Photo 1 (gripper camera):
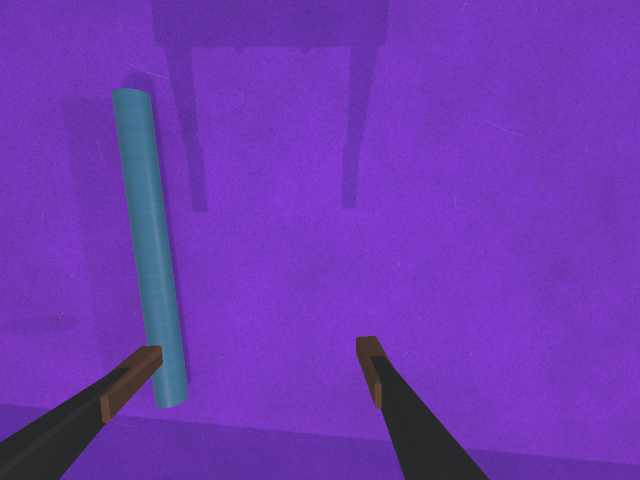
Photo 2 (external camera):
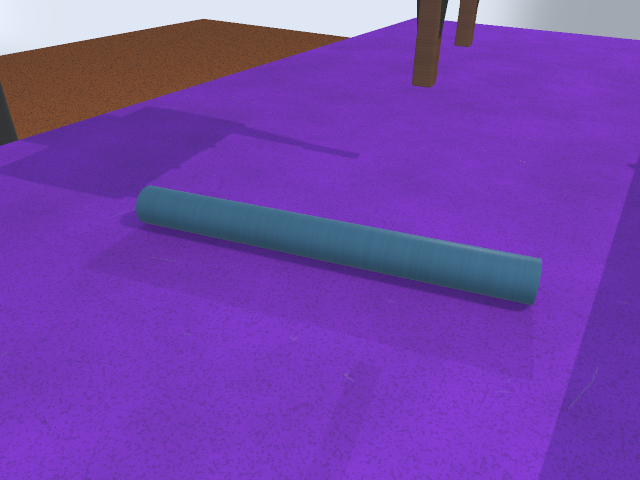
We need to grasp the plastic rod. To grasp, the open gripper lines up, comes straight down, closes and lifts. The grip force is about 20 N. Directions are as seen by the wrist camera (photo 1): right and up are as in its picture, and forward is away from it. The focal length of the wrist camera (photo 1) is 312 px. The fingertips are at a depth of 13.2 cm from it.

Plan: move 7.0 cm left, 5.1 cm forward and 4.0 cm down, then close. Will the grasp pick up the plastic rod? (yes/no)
no

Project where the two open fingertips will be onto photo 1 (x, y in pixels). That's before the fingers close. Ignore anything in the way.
[85, 391] and [227, 384]

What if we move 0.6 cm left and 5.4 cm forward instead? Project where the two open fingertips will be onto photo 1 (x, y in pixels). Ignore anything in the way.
[198, 320] and [335, 315]

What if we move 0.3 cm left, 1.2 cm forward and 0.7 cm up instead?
[168, 330] and [345, 323]

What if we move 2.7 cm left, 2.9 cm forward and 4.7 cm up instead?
[138, 242] and [297, 237]

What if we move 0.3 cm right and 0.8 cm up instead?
[170, 335] and [363, 327]
